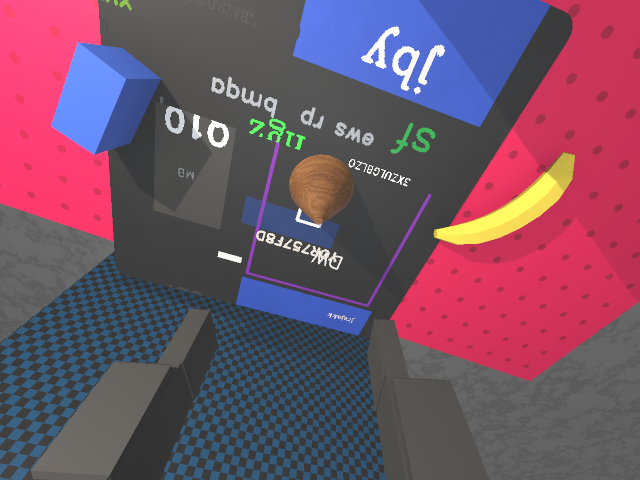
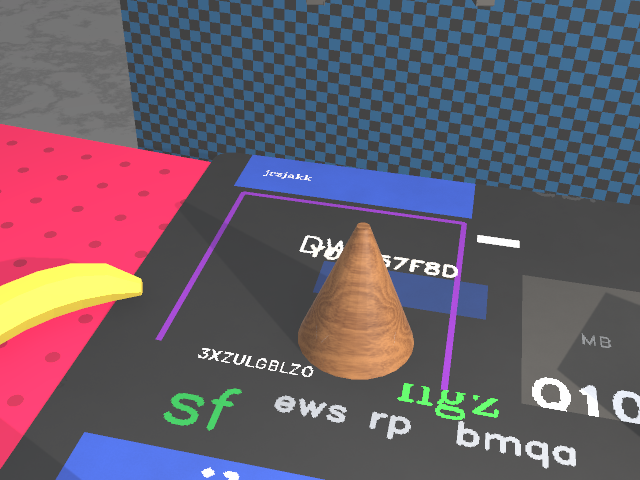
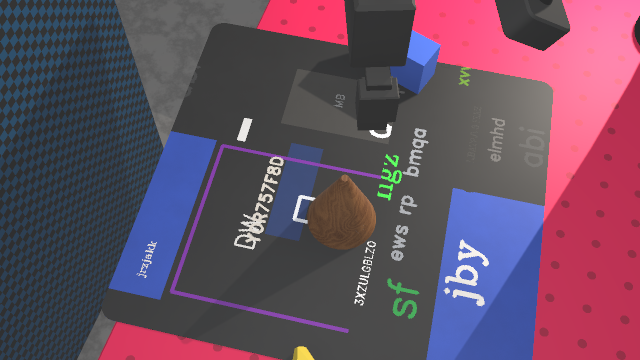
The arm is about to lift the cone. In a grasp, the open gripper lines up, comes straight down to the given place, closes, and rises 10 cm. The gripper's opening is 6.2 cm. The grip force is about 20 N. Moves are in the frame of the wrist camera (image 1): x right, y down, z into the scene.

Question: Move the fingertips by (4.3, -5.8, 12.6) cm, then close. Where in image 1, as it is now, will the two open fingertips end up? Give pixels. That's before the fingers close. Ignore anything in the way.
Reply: (321, 212) and (393, 216)

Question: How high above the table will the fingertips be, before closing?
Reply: 6.1 cm

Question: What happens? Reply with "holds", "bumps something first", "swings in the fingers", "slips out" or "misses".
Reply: bumps something first

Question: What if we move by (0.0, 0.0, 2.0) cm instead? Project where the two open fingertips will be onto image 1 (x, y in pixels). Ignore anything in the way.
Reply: (231, 314) and (362, 321)

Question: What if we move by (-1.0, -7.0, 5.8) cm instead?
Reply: (233, 183) and (335, 188)

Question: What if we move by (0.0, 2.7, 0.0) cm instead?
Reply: (214, 395) and (370, 404)

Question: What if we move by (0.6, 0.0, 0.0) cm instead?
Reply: (228, 328) and (384, 336)

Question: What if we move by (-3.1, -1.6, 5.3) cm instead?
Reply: (196, 273) and (301, 278)

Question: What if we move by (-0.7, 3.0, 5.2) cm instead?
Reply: (235, 352) and (342, 358)

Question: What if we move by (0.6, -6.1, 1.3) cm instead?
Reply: (239, 181) and (379, 188)

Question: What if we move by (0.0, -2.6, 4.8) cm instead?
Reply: (246, 255) and (355, 261)
